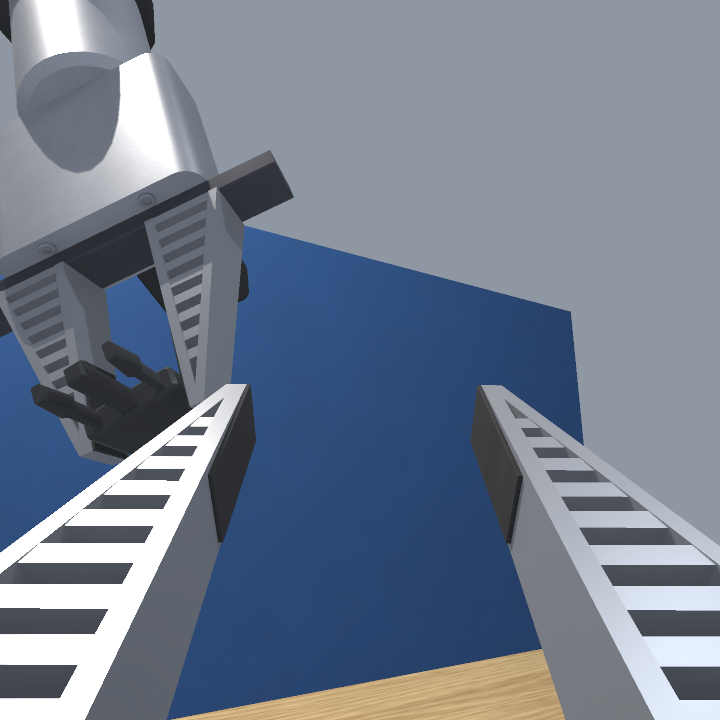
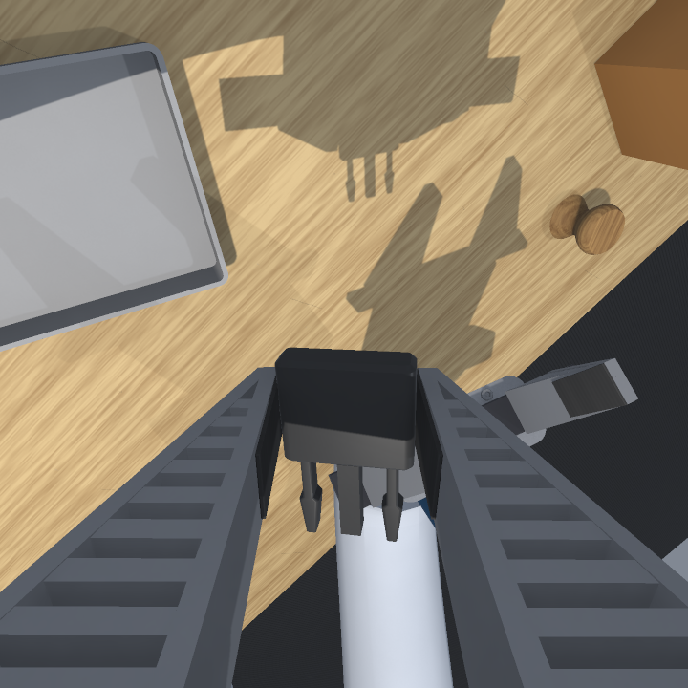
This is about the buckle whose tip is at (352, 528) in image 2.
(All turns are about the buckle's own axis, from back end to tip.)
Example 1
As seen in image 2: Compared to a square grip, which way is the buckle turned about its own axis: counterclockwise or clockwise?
clockwise
